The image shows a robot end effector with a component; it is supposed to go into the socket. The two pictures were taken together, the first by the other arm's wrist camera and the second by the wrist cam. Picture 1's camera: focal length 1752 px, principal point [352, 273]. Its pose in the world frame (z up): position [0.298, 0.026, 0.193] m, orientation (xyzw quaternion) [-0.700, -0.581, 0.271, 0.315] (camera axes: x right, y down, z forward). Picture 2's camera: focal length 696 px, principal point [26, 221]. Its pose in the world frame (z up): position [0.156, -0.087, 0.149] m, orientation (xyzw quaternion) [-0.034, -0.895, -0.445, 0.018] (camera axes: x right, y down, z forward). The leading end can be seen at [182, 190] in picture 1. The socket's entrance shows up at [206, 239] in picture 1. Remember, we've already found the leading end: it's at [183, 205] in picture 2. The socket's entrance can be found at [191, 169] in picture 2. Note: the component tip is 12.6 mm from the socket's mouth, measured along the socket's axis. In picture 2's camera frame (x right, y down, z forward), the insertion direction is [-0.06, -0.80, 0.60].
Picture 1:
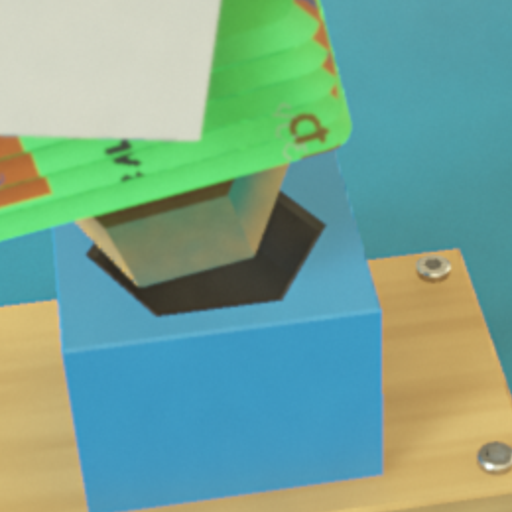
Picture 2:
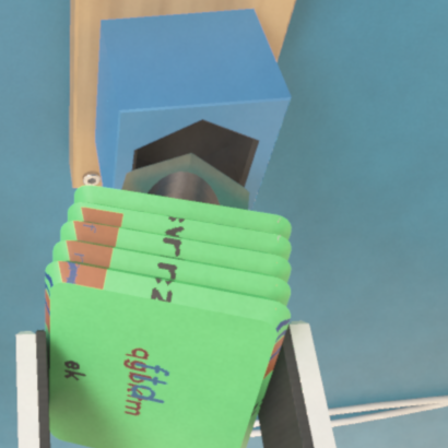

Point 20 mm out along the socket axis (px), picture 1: [196, 118]
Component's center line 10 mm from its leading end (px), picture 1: [162, 149]
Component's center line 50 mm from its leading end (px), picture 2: [147, 388]
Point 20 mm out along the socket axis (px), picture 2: [210, 238]
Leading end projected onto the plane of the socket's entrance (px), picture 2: [172, 162]
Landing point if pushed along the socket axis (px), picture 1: [190, 265]
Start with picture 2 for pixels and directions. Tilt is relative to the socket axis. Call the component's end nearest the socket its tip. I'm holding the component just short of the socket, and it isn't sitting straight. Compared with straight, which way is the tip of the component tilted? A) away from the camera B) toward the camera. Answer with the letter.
A
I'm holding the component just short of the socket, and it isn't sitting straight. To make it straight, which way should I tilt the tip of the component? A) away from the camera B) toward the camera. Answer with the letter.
B
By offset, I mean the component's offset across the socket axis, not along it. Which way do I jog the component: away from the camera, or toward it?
away
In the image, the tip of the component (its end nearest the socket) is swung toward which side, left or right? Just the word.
right
